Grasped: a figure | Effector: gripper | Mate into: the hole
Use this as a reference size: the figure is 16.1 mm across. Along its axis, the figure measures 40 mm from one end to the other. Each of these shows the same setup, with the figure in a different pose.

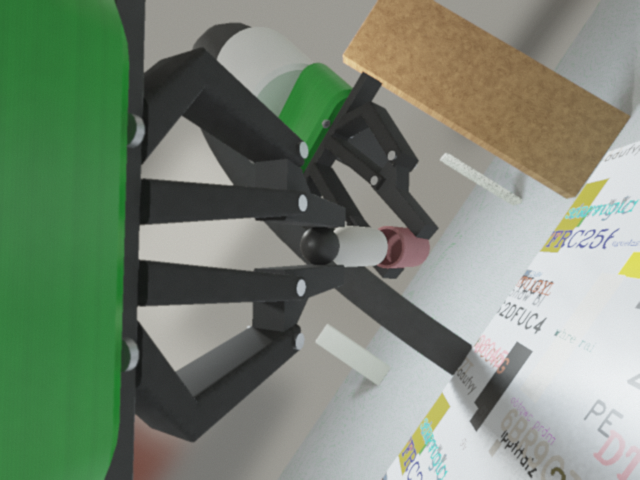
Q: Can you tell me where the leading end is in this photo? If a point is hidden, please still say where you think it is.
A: (371, 246)
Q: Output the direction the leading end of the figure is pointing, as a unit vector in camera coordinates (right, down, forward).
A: [0.67, 0.02, 0.75]

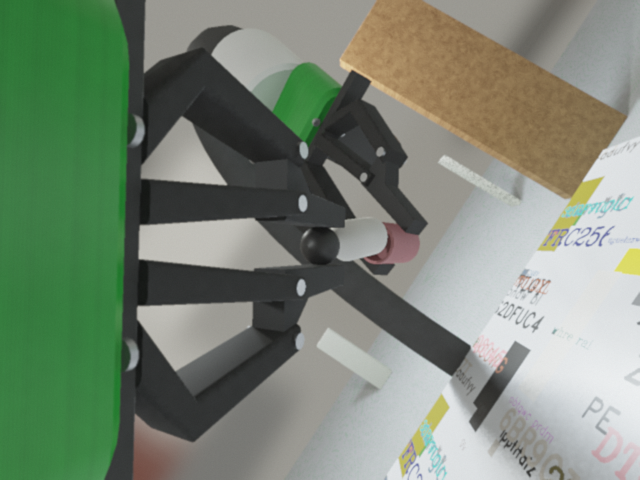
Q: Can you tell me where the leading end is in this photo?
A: (371, 235)
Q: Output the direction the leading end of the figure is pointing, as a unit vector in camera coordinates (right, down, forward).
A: [0.66, -0.12, 0.74]

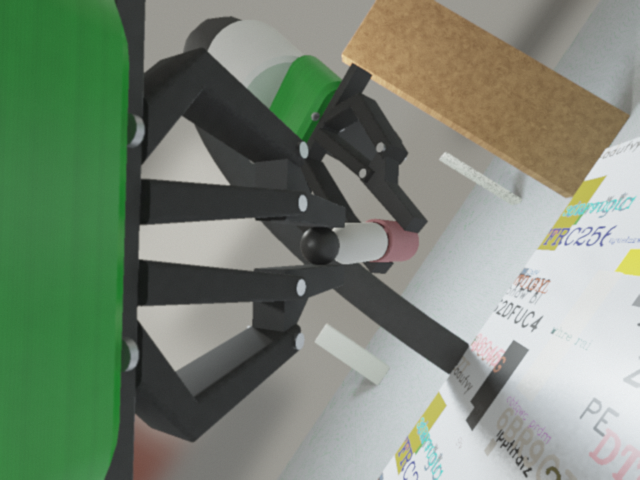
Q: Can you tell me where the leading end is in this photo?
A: (371, 241)
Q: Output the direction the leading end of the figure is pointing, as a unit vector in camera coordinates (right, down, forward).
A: [0.67, -0.04, 0.74]

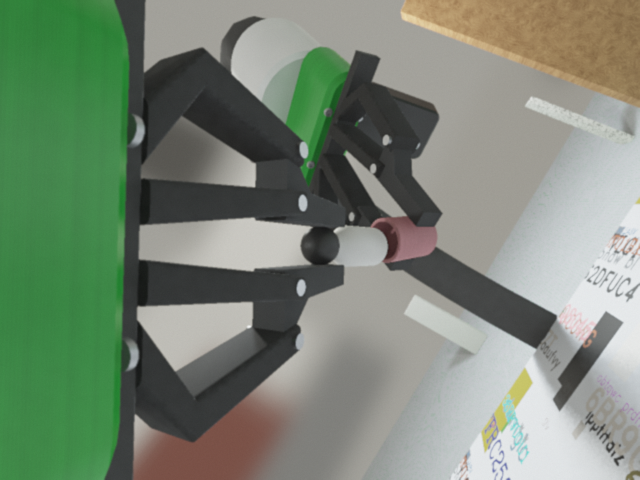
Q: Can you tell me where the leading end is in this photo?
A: (371, 246)
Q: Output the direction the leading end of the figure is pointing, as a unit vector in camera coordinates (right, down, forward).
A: [0.67, 0.02, 0.75]

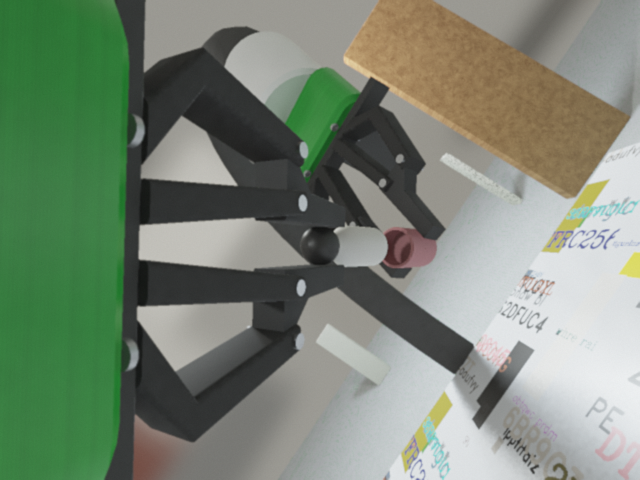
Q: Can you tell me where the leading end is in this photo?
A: (371, 246)
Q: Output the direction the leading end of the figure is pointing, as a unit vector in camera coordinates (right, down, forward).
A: [0.67, 0.02, 0.75]
